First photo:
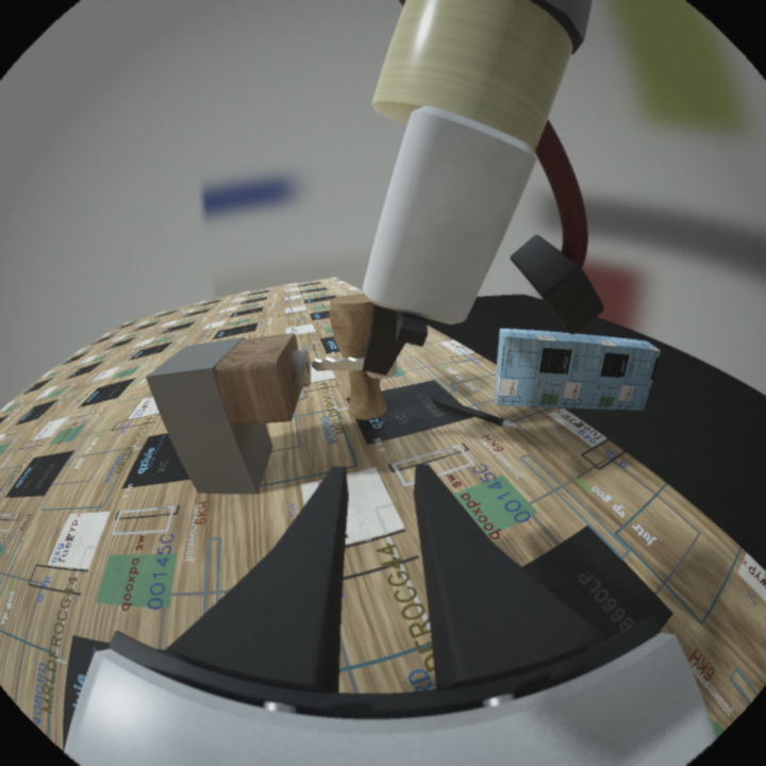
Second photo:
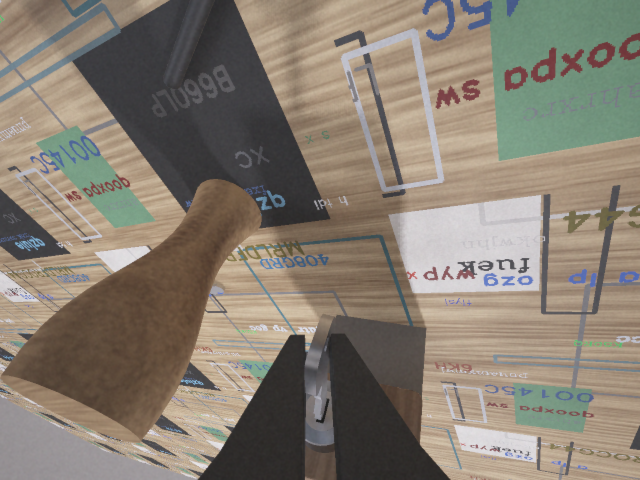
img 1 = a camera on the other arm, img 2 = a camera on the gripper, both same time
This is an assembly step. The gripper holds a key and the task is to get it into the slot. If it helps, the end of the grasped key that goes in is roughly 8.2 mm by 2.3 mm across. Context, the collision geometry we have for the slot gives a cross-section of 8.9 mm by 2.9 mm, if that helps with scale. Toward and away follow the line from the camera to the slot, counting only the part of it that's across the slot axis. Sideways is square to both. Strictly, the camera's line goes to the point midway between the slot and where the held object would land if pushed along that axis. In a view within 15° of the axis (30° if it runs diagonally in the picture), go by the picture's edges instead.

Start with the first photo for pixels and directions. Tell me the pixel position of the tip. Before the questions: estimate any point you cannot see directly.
(311, 364)
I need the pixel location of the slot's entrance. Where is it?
(307, 368)
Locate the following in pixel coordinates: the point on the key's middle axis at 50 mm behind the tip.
(392, 362)
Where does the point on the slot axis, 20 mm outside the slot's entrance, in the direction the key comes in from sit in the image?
(339, 365)
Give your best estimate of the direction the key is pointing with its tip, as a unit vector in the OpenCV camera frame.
[-1.00, 0.01, 0.08]
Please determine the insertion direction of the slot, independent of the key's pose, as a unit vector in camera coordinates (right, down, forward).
[-0.99, 0.09, -0.05]
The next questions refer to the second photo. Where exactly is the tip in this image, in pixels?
(320, 413)
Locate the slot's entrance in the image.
(322, 410)
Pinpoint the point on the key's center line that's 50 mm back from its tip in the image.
(320, 340)
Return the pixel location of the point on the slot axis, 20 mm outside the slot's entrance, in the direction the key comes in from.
(314, 385)
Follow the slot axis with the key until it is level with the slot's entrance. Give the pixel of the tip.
(321, 416)
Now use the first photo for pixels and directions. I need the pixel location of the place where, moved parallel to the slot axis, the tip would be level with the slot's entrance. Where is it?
(307, 364)
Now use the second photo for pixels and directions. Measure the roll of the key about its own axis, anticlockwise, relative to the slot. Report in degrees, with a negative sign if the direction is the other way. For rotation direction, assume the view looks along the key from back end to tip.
-1
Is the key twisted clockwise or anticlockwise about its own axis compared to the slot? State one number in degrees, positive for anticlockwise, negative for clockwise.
-1
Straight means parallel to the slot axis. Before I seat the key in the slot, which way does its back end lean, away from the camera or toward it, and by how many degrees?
Toward the camera, by 4 degrees.
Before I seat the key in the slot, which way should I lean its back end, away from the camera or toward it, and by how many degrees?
Away from the camera, by 4 degrees.
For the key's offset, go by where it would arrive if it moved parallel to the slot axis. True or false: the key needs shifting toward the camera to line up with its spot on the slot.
False
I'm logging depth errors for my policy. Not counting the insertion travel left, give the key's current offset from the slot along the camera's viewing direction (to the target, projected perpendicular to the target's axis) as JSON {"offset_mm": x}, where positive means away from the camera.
{"offset_mm": -2}
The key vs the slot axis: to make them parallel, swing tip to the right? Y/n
yes
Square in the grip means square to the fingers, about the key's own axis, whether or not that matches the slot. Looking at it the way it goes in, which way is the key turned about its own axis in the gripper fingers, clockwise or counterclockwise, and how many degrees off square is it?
19° clockwise
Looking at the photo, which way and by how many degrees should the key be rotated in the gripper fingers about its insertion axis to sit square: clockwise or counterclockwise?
counterclockwise, 19°
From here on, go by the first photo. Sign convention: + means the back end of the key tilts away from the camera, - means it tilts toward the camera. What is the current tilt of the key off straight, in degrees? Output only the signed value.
-8
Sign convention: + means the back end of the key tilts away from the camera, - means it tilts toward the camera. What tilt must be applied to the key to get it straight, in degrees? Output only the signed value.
+8
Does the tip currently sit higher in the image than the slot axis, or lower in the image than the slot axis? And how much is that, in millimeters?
higher, 2 mm
